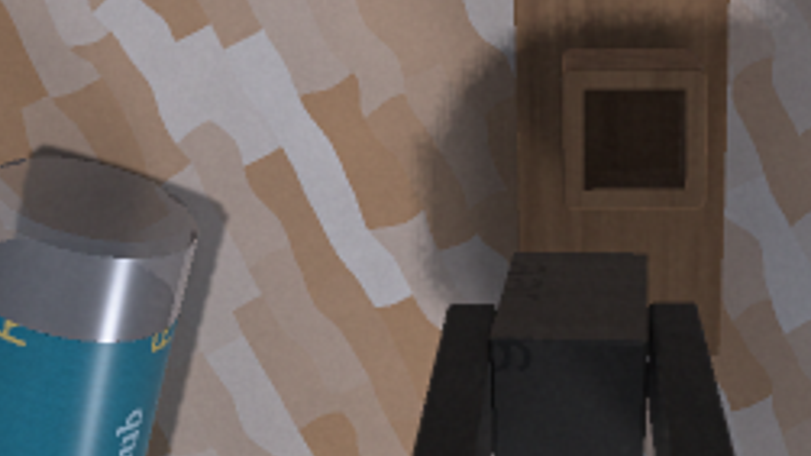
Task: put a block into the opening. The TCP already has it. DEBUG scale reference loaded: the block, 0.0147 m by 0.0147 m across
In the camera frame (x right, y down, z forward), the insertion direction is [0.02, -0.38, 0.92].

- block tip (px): (581, 313)
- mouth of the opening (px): (634, 140)
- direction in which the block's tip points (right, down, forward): [0.07, -0.40, 0.91]
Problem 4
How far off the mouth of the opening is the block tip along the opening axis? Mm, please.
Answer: Unclear when looking along the axis: about 48 to 69 mm. A side view would settle it.
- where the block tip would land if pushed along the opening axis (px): (577, 169)
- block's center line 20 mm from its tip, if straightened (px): (582, 386)
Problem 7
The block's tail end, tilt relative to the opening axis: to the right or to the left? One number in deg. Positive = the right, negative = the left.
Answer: -3
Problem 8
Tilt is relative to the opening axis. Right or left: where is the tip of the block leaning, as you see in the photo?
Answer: right
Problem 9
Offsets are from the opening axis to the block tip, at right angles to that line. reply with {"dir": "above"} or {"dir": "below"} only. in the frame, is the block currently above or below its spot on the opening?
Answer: {"dir": "below"}
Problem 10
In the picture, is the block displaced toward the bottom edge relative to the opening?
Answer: Yes
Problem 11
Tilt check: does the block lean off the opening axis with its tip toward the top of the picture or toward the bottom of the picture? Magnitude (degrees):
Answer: up, 1°
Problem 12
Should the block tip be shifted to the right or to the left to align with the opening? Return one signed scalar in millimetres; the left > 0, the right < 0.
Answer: -9
